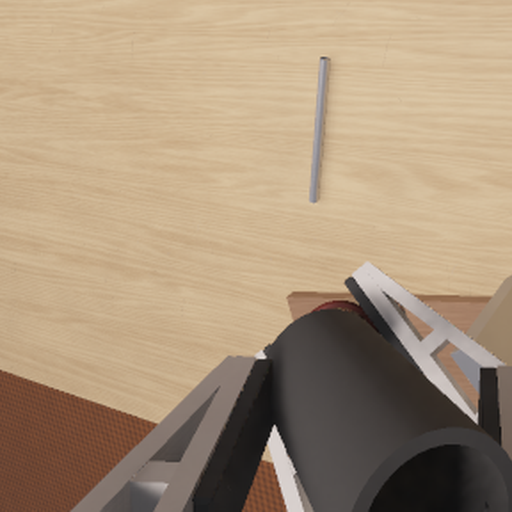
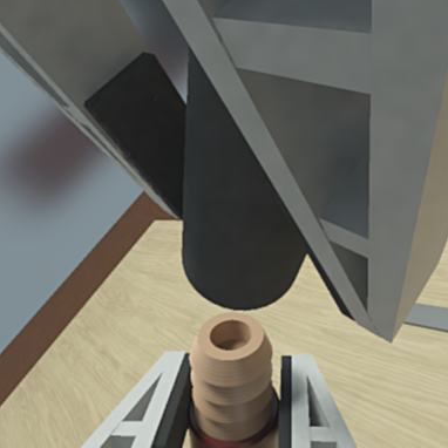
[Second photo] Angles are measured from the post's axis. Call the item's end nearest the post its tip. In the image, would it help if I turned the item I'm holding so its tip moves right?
Yes

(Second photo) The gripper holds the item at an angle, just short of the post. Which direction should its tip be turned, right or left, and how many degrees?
Right, 7 degrees

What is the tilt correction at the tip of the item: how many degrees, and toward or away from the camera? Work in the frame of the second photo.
28° toward the camera

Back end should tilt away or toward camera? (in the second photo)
away

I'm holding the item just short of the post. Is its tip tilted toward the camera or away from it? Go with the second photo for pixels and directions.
Away from the camera.

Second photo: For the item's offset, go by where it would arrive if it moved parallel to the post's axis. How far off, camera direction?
2.8 mm too close to the camera.

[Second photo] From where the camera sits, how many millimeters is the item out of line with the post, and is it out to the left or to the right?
2.4 mm, to the right

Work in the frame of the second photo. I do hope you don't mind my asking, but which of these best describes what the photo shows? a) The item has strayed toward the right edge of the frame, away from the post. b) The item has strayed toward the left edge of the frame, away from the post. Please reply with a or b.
a

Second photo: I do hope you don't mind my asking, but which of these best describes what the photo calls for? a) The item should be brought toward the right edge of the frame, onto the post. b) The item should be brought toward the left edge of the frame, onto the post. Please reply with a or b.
b
